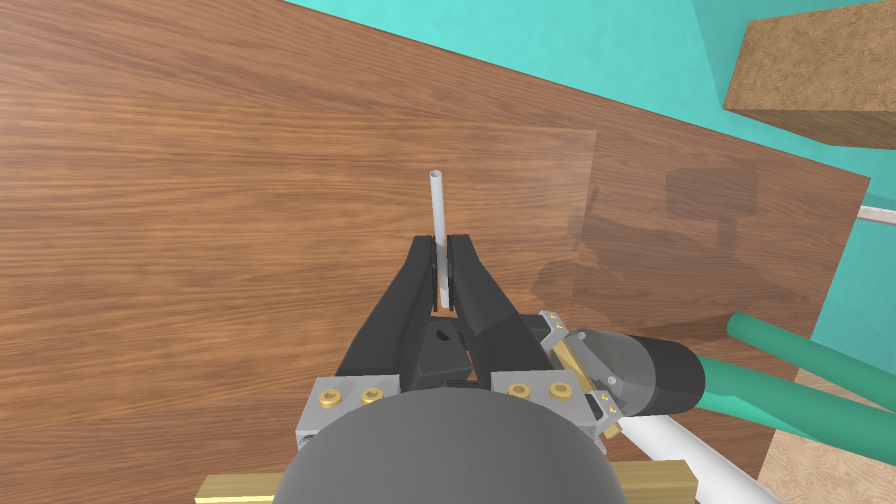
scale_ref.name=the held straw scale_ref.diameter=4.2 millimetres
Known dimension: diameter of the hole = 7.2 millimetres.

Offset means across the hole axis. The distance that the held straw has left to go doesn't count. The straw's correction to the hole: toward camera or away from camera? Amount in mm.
Toward camera, 7 mm.

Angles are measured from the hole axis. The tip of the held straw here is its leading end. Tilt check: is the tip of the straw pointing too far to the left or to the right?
right

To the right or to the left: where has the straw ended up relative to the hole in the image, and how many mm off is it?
To the left, 5 mm

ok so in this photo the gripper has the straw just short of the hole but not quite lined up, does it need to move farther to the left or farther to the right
farther to the right

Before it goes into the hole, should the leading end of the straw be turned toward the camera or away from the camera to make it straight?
toward

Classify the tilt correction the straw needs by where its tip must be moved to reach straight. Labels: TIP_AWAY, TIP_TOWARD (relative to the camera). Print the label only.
TIP_TOWARD
